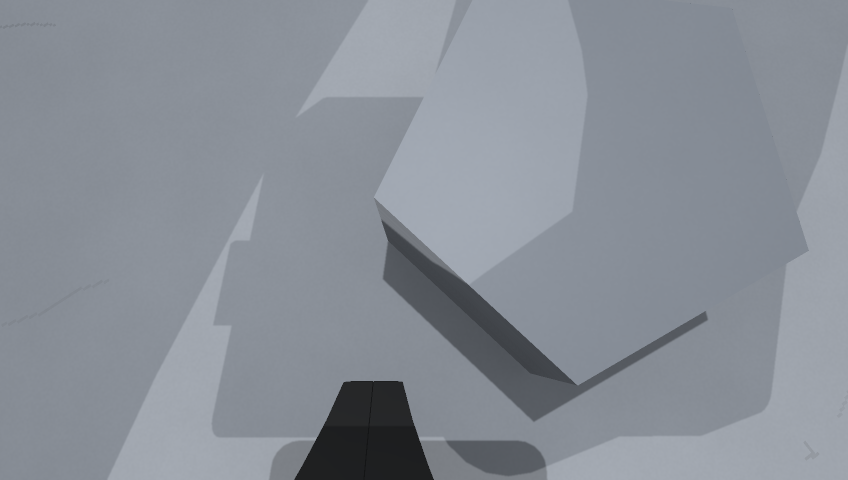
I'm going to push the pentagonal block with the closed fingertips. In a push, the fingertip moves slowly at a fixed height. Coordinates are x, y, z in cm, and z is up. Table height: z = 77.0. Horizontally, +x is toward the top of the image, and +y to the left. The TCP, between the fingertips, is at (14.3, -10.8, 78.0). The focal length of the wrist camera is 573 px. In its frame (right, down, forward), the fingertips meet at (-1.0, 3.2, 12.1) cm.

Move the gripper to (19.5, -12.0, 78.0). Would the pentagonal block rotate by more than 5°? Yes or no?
Yes
